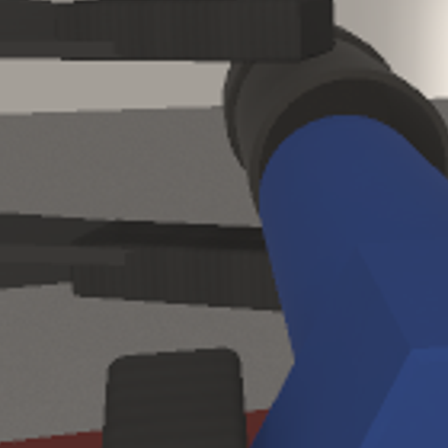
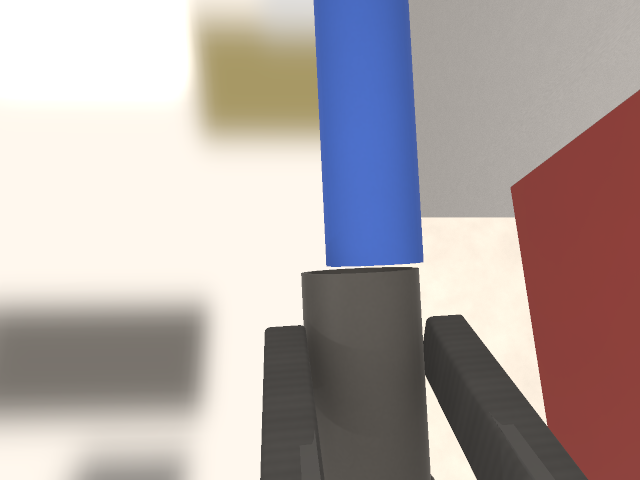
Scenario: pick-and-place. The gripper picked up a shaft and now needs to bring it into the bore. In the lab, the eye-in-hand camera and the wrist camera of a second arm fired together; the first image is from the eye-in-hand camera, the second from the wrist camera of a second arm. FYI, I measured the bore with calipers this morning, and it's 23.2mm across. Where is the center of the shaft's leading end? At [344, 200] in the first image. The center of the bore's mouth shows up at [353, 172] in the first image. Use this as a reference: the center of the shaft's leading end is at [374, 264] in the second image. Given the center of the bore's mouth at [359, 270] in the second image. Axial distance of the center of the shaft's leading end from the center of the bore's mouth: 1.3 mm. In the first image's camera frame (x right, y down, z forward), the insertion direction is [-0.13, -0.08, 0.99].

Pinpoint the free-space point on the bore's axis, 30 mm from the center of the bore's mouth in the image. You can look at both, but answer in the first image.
[394, 231]
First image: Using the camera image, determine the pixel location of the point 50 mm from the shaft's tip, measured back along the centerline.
[422, 334]
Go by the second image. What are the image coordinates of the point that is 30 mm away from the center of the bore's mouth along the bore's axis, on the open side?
[352, 136]
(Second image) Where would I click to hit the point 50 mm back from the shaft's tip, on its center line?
[362, 39]
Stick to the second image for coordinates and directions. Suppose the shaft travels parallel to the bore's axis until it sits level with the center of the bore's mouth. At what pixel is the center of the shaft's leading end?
[374, 269]
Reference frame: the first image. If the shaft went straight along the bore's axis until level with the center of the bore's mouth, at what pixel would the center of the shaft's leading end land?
[343, 197]
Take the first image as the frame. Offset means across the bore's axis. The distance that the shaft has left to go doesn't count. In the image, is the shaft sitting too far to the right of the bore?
No
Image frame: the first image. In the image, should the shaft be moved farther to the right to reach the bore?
Yes
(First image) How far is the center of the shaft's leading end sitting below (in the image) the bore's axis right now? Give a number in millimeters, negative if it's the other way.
3
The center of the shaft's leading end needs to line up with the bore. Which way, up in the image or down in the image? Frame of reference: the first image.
up
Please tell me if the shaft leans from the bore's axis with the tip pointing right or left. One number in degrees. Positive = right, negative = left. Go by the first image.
0
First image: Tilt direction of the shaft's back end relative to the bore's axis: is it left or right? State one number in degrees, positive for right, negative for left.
0
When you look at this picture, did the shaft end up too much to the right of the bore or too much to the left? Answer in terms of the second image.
right
